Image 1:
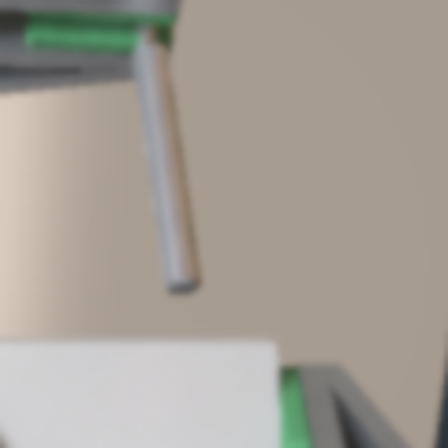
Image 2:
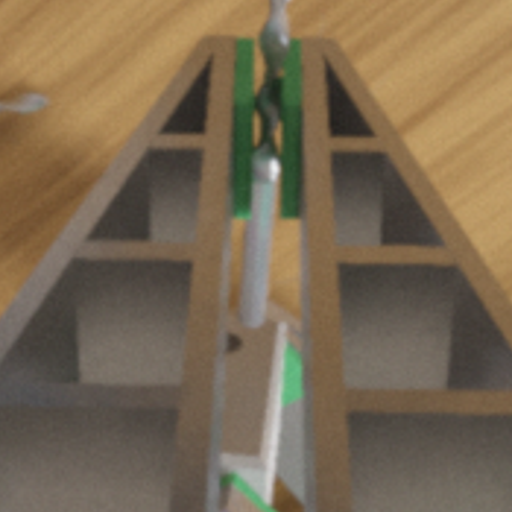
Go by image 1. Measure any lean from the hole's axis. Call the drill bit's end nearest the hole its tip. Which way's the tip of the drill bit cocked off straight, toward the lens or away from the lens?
Away
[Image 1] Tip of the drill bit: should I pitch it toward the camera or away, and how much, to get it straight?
Toward, 2°
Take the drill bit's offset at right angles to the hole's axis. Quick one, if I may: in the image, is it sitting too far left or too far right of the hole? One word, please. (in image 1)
left
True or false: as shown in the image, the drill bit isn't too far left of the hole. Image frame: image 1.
False
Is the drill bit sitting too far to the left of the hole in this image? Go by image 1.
Yes
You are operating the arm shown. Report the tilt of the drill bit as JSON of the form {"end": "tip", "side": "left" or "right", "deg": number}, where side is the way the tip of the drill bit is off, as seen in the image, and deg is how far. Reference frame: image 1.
{"end": "tip", "side": "right", "deg": 7}
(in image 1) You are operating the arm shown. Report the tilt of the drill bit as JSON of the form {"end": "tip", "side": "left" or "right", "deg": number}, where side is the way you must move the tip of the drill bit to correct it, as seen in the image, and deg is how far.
{"end": "tip", "side": "left", "deg": 7}
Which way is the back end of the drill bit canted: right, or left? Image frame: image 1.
It's canted left.
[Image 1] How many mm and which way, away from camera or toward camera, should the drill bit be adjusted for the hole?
3.2 mm away from the camera.
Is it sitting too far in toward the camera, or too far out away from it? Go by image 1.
Too far in toward the camera
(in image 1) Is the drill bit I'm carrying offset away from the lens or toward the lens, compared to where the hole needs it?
It's offset toward the lens.
